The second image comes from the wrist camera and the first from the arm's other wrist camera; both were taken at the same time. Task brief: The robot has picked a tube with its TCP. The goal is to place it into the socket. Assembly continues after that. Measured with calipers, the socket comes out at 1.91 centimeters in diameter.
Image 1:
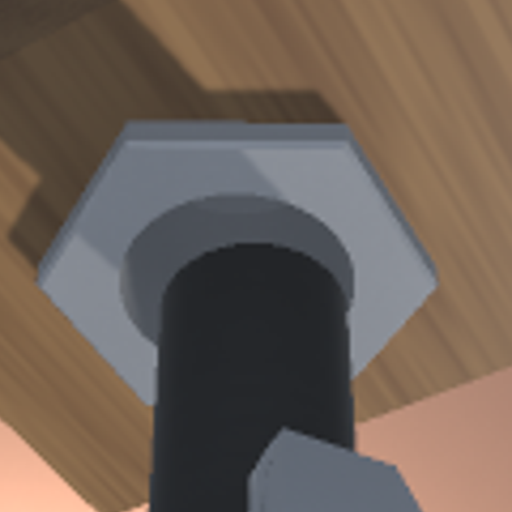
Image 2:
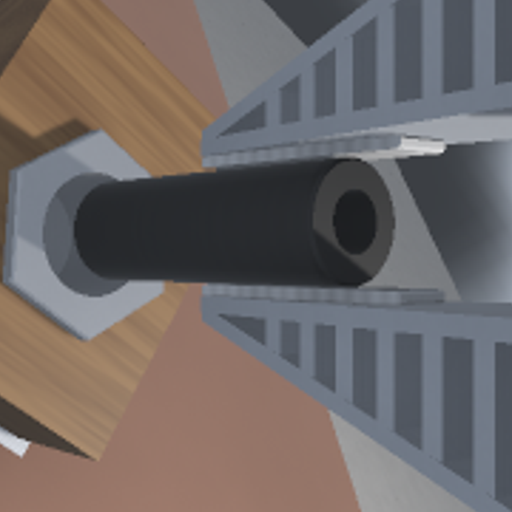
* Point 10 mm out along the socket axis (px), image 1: (236, 375)
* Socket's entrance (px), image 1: (237, 287)
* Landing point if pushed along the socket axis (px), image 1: (254, 288)
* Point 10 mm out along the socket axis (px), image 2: (136, 233)
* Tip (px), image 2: (115, 230)
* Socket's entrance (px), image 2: (96, 234)
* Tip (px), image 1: (254, 315)
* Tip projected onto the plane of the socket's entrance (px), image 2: (102, 231)
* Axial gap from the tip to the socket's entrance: 3.2 mm

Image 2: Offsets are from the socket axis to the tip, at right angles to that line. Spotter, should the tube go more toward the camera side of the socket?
Yes

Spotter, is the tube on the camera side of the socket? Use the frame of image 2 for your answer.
No
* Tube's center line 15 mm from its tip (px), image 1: (254, 456)
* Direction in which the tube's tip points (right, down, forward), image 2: [-0.61, 0.01, 0.79]
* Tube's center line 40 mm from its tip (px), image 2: (315, 223)
